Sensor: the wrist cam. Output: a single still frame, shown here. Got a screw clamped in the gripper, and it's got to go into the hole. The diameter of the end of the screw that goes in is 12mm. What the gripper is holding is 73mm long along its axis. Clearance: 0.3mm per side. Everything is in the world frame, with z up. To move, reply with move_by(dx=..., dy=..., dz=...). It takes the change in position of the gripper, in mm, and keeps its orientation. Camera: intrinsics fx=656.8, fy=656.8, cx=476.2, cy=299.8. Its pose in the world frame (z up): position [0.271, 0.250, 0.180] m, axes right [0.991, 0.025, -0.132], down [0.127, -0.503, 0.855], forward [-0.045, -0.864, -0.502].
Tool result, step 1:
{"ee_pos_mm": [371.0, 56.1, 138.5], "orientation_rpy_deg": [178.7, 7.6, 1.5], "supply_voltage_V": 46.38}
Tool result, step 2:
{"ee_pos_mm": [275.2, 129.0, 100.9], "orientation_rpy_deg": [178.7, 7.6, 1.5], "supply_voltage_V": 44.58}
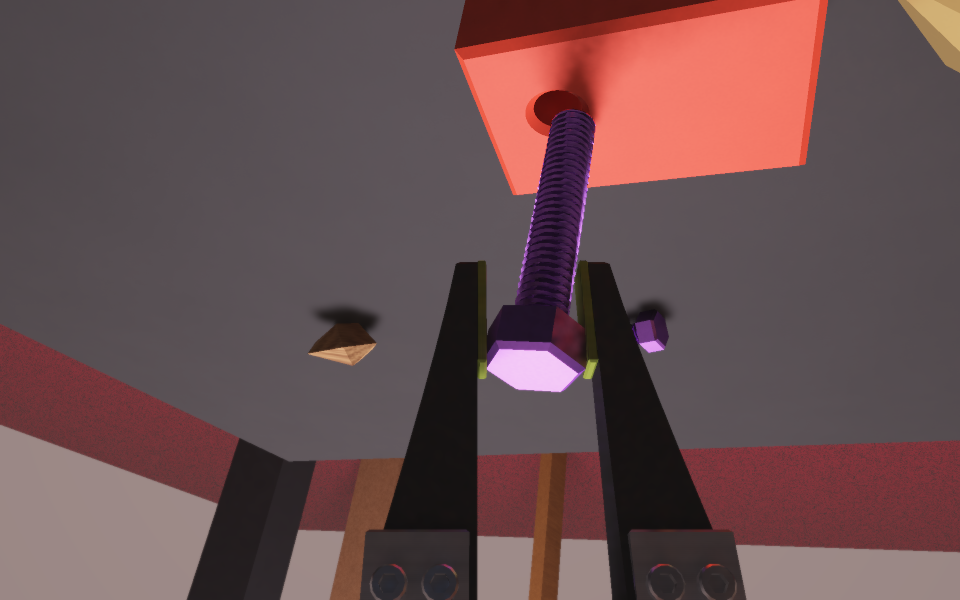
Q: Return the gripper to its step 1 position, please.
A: move_by(dx=95.8, dy=-72.9, dz=37.6)
